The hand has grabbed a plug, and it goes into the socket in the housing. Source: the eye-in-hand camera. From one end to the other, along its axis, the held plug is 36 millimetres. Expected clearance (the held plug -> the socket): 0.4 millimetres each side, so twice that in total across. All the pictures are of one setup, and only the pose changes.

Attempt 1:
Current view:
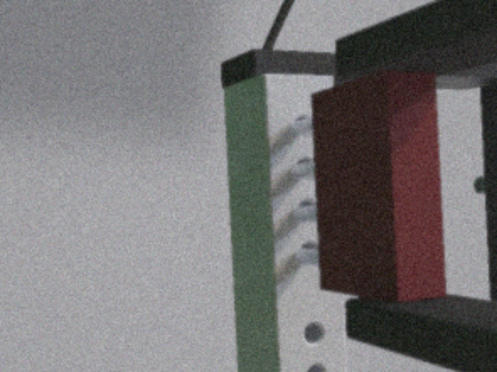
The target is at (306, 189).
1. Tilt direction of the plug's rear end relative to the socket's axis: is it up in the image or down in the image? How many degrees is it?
Up, 1.0 degrees
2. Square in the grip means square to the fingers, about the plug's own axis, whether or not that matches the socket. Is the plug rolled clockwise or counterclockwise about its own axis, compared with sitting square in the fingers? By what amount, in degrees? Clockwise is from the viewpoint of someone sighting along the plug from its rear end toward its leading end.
0.0 degrees
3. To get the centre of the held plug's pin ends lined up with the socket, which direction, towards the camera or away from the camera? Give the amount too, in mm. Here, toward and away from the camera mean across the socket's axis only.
Away, 1.9 mm
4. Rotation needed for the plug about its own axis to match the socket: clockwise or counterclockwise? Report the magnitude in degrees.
Counterclockwise, 0.7 degrees
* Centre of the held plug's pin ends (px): (299, 193)
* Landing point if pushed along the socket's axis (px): (298, 193)

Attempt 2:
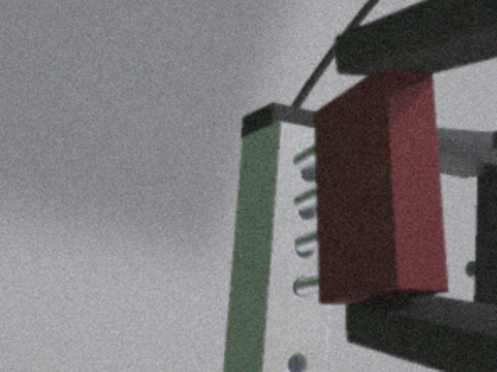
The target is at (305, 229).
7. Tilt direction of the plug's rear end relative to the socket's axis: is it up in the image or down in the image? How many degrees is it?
Up, 6.6 degrees
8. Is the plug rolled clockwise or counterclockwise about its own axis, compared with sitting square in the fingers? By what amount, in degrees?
Clockwise, 7.5 degrees
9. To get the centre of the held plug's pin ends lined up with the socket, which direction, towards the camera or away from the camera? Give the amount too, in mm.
Away, 7.7 mm
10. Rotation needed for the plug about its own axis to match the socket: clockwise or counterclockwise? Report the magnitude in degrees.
Clockwise, 2.3 degrees
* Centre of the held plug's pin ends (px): (301, 222)
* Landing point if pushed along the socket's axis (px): (271, 227)

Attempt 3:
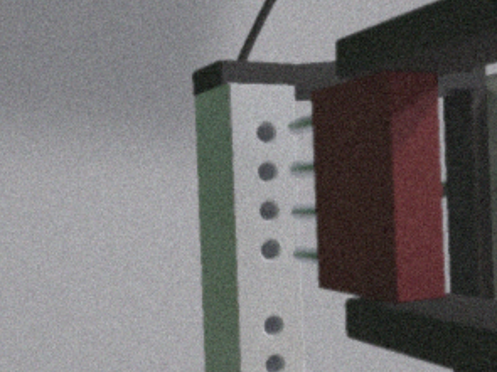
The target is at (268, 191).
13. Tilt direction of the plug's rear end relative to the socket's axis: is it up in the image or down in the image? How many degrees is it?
0.0 degrees
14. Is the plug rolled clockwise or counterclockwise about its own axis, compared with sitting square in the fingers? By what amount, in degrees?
0.0 degrees
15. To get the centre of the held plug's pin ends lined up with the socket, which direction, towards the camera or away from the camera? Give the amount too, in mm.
0.0 mm
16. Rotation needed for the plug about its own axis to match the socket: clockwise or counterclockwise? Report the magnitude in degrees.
0.0 degrees
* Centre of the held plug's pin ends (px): (298, 190)
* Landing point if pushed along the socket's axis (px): (268, 191)

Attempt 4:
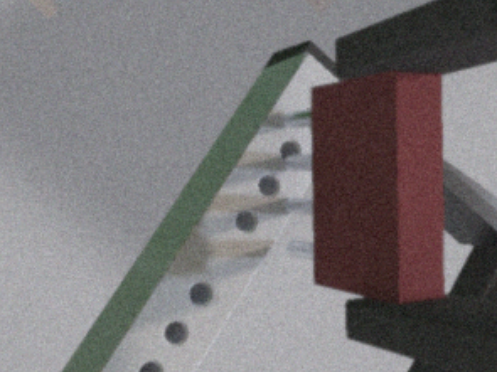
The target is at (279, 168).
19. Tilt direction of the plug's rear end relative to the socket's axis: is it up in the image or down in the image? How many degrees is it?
Down, 2.4 degrees
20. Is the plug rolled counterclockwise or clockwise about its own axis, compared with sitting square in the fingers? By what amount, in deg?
Counterclockwise, 0.1 degrees
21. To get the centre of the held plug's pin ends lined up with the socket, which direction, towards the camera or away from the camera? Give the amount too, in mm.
Towards, 2.0 mm
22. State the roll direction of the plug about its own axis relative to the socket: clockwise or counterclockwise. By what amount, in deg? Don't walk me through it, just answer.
Counterclockwise, 37.2 degrees
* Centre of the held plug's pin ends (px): (292, 184)
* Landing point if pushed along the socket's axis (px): (290, 184)

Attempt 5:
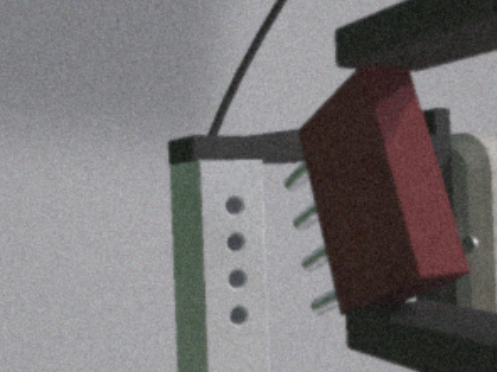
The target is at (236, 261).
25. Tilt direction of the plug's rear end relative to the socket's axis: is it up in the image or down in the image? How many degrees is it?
Up, 20.8 degrees
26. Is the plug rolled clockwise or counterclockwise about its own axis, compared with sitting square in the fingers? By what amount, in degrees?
0.0 degrees
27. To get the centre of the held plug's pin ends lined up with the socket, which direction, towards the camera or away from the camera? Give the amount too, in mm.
Towards, 1.6 mm
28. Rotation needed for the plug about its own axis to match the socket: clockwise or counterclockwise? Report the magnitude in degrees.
0.0 degrees
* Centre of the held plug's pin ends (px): (304, 243)
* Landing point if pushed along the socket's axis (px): (246, 237)

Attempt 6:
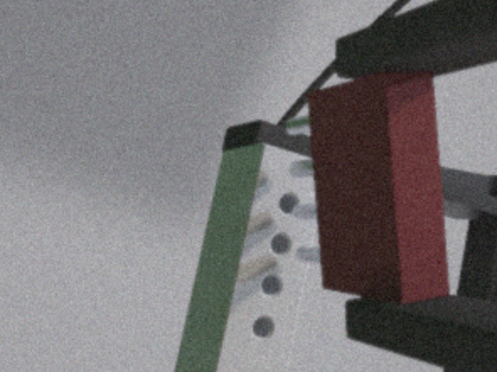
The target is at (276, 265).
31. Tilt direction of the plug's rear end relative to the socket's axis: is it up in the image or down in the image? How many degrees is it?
Down, 0.9 degrees
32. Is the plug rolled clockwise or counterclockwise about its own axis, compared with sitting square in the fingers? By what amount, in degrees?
Counterclockwise, 2.8 degrees
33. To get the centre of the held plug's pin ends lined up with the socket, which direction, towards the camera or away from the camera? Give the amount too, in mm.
Towards, 2.3 mm
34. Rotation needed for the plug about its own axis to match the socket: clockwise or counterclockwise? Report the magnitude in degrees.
Clockwise, 18.9 degrees
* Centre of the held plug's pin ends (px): (298, 190)
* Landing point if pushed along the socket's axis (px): (288, 191)

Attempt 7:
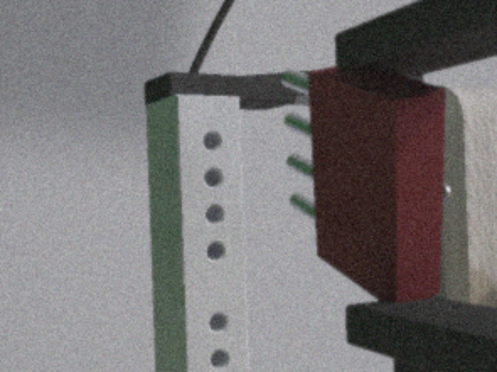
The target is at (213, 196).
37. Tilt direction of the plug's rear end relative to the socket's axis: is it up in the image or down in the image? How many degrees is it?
Down, 19.7 degrees
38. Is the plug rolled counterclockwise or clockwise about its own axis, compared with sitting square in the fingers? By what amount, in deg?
Counterclockwise, 13.3 degrees
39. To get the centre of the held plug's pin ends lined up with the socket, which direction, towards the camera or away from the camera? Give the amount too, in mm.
Towards, 4.2 mm
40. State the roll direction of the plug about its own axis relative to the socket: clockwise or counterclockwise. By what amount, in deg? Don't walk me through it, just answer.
Counterclockwise, 13.3 degrees
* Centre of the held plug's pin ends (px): (292, 141)
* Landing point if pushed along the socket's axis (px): (227, 151)

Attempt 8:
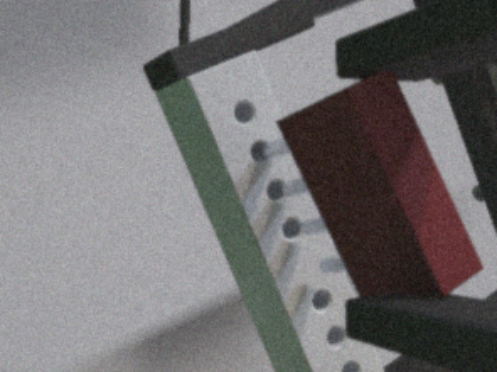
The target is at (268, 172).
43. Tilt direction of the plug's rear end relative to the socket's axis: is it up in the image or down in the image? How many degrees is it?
Up, 6.5 degrees
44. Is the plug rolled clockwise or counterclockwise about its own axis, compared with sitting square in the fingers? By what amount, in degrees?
Counterclockwise, 23.2 degrees
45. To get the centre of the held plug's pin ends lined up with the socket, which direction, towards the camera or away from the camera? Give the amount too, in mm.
Towards, 4.6 mm
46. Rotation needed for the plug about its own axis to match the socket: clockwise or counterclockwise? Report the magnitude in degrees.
Clockwise, 0.9 degrees
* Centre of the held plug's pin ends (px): (298, 208)
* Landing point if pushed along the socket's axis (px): (292, 208)
